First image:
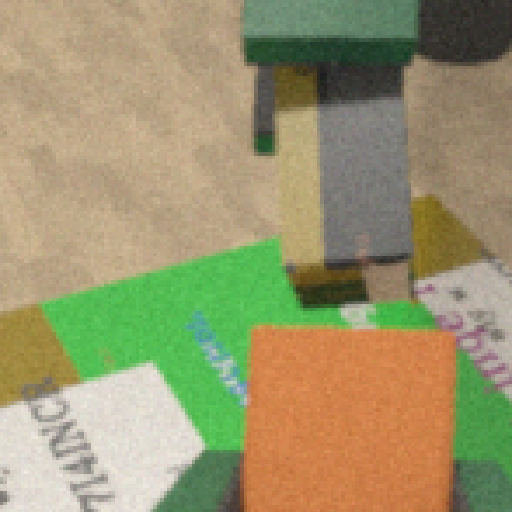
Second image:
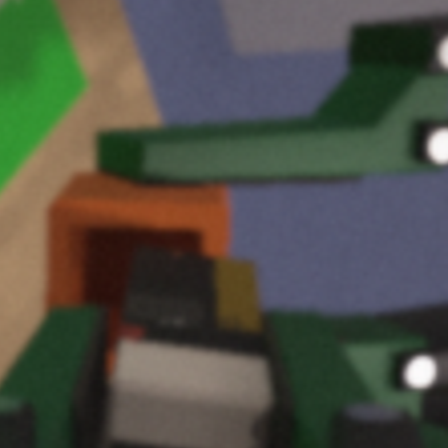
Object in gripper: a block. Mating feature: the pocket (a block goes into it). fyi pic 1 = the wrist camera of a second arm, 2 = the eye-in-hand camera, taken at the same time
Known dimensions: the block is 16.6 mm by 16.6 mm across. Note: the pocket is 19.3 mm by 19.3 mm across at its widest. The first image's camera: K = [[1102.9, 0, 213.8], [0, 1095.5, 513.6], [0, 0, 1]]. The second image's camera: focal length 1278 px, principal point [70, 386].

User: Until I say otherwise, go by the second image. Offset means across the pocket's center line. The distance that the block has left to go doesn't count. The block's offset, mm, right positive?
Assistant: 7.7 mm

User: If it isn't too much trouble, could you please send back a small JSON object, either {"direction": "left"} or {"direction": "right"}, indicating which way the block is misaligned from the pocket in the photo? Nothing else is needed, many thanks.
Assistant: {"direction": "right"}

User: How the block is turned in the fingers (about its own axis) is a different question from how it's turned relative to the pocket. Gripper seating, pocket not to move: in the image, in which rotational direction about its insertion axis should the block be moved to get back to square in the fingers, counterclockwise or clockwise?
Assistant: Counterclockwise

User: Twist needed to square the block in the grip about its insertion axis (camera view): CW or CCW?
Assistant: CCW

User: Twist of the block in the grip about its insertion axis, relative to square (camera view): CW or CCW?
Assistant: CW

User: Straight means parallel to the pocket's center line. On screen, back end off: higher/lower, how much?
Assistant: Lower, 5°

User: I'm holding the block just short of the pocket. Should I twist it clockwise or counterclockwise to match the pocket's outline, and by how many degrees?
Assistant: Counterclockwise, 6 degrees.

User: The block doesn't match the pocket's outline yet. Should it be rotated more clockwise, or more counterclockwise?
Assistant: It should be rotated more counterclockwise.

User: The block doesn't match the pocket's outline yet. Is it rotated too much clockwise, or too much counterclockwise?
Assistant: It's rotated too much clockwise.
